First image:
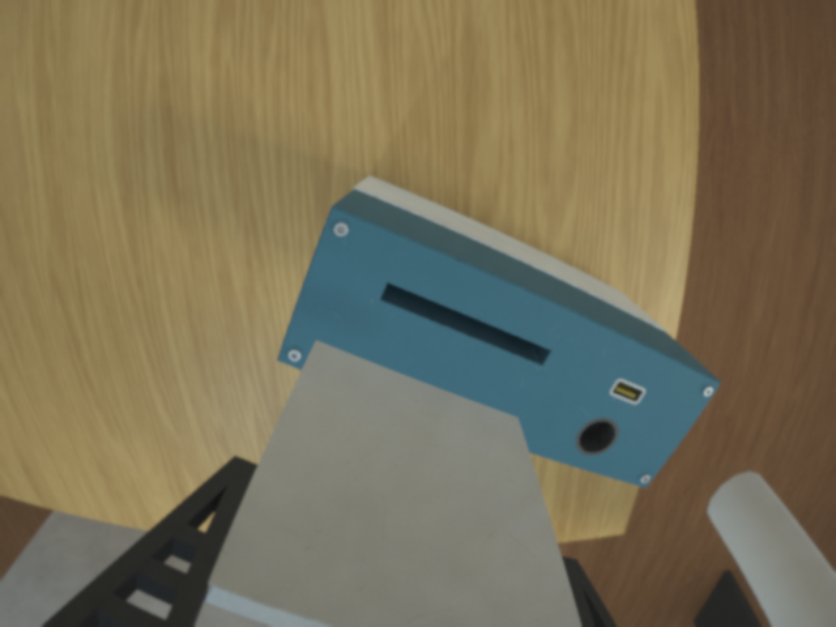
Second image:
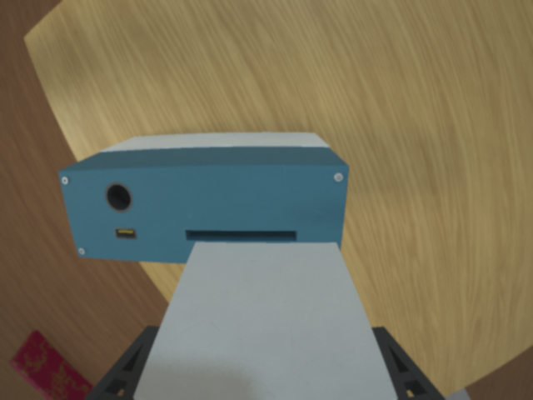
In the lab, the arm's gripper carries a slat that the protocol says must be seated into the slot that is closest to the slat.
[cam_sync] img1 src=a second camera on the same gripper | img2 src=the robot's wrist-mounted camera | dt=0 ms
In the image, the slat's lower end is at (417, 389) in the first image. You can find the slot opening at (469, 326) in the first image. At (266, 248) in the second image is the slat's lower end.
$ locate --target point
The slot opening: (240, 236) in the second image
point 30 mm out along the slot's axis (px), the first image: (480, 368)
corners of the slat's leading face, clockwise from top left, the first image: (316, 339), (517, 417), (508, 431), (310, 356)
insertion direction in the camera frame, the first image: [0.00, -0.36, 0.93]
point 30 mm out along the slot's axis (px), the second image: (235, 267)
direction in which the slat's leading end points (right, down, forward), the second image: [0.00, -0.35, 0.94]
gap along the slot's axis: 32.4 mm
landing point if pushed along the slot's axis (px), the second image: (266, 217)
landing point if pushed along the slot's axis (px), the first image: (417, 339)
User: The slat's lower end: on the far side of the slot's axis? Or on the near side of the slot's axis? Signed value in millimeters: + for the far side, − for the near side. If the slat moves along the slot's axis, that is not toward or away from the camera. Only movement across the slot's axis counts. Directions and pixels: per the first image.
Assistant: 2.5
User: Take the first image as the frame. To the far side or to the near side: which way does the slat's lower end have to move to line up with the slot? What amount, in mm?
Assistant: near side, 2.5 mm
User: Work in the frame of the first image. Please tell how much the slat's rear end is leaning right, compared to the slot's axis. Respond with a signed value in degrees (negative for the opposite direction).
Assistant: 0
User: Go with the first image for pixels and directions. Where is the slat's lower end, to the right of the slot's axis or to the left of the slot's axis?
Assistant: left
